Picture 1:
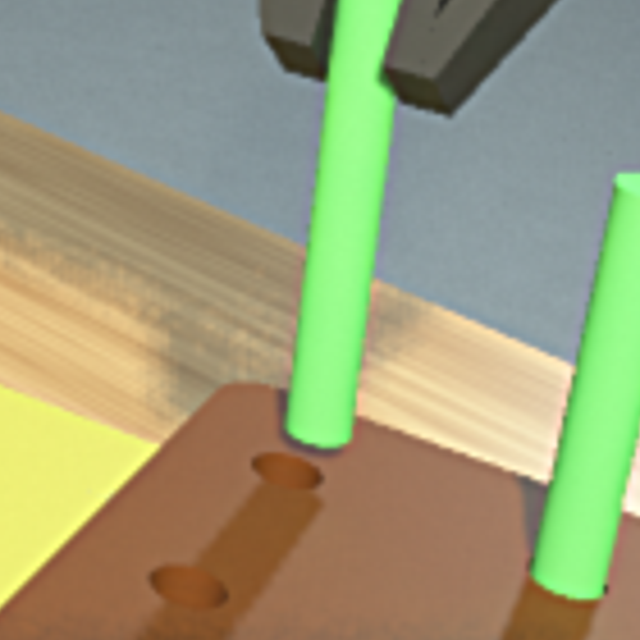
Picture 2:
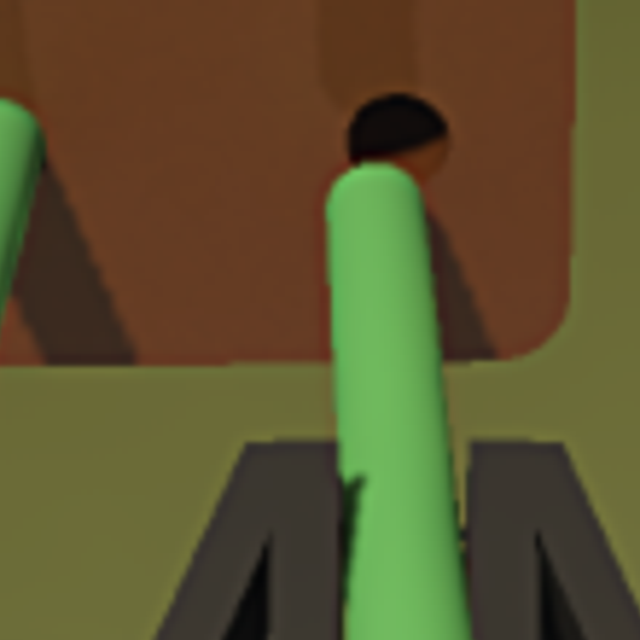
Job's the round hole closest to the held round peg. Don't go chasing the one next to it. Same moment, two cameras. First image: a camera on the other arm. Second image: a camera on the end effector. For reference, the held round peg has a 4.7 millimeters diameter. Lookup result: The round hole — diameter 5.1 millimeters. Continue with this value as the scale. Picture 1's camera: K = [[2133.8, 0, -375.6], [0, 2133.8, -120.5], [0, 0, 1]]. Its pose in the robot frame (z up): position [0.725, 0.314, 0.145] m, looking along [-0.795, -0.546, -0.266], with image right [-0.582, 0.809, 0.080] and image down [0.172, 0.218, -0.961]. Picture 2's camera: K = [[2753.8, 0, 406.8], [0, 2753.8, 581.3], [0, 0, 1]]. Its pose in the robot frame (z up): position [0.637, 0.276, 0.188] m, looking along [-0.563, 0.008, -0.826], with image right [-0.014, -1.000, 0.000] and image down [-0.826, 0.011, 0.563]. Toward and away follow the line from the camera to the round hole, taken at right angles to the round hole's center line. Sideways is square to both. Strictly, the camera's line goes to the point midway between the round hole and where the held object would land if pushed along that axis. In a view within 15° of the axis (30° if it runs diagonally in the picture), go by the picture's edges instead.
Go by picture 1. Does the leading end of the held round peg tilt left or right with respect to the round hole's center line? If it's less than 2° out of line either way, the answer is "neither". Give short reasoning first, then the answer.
Leading end at [318, 429]
30 mm back along its center line: [367, 45]
If it were straight, that would be at [389, 47]
The difference has a component of 22.4 px left
At about 15.15 px/mm, that's 22.4 / 15.15 = 1.5 mm
Its rear end leans asin(1.5 / 30) = 3° that way, so its leading end points right
So: Right
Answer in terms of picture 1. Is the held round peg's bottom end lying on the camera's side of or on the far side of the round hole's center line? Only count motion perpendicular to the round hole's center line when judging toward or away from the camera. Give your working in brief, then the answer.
Picture 1: leading end at [318, 429], round hole at [287, 470]
Picture 2: leading end at [375, 209], round hole at [398, 141]
Let g be the gap along the axis, d the offset away from picture 1's camera, and s the offset to the right in picture 1
s ≈ 1.6 mm
In picture 1 it looks 3.5 mm out along the axis: 0.88 g + 0.47 d = 3.5
In picture 2 it looks 3.2 mm out along the axis: 0.43 g + 0.87 d + 0.24 s = 3.2
Solving: g = 3.1 mm, d = 1.7 mm
So: Far side
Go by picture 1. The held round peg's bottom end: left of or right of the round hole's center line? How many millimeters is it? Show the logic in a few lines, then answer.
Leading end at [318, 429], round hole at [287, 470]
Gap along the axis ≈ 3.0 mm
Pushed straight in, it lands at [311, 465]
Its miss has a component of 22.9 px right
Scale that way ≈ 14.4 px/mm
Offset = 22.9 / 14.4 = 1.6 mm
So: Right, 1.6 mm
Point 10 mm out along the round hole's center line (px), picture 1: [309, 348]
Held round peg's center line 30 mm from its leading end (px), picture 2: [402, 537]
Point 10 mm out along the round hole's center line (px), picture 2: [397, 236]
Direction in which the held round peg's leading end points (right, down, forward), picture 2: [-0.04, -0.54, 0.84]
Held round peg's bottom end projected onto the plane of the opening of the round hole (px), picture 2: [376, 182]
